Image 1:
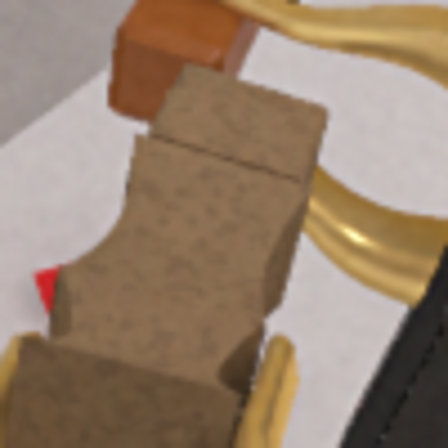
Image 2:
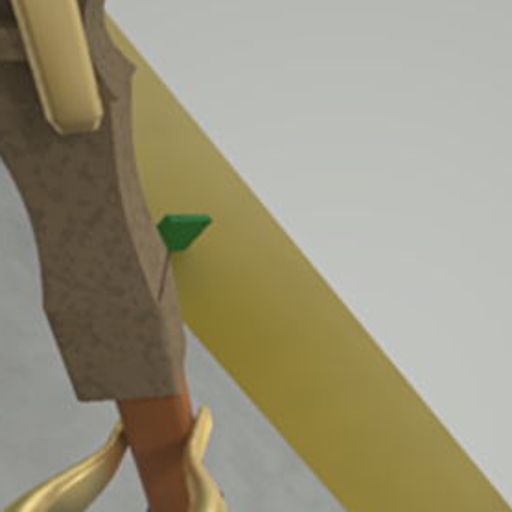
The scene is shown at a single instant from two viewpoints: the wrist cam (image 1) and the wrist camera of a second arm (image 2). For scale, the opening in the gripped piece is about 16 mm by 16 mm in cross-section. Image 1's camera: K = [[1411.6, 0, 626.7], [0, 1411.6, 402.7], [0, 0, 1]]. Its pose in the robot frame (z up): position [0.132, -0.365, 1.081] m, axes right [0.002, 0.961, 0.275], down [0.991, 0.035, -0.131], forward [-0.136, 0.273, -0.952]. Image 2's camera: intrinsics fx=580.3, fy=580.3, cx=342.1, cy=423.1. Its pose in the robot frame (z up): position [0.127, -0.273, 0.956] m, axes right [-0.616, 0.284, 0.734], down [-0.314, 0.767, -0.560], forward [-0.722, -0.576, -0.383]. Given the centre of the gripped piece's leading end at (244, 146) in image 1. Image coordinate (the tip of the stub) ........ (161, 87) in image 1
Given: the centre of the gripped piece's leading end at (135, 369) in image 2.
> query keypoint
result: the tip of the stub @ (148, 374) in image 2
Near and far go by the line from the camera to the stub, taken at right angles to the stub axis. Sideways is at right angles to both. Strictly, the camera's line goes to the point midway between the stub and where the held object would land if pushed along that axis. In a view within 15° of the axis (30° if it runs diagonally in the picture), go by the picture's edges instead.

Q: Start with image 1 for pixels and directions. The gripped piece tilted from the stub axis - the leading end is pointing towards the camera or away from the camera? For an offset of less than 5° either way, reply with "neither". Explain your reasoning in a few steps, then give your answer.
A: If it were straight, the gripped piece would be seen about 30° from end-on
It's seen about 30° from end-on
Its back end leans 30 - 30 = 0°
Answer: neither
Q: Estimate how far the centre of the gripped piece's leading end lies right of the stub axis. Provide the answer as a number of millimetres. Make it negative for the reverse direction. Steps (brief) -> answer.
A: Leading end at (244, 146), stub at (161, 87)
Gap along the axis ≈ 11.8 mm
Pushed straight on, it lands at (260, 109)
Its miss has a component of 98.2 px right
Scale that way ≈ 7.31 px/mm
Offset = 98.2 / 7.31 = 13.4 mm
Answer: 13.4
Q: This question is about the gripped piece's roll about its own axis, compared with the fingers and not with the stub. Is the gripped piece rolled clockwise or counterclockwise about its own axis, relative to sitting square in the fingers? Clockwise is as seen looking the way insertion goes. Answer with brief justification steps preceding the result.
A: Across its leading end, its midline runs from (171, 124) to (315, 168)
Square in the fingers, that would run from (171, 145) to (316, 147)
So it's rolled about 19° clockwise
Answer: Clockwise
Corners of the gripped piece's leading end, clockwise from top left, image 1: (184, 59), (331, 107), (299, 227), (159, 185)
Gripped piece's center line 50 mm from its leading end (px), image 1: (156, 352)
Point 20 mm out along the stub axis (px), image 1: (125, 151)
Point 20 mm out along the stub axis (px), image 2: (129, 301)
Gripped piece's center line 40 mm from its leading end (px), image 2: (81, 173)
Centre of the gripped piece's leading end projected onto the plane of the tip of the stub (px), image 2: (147, 412)
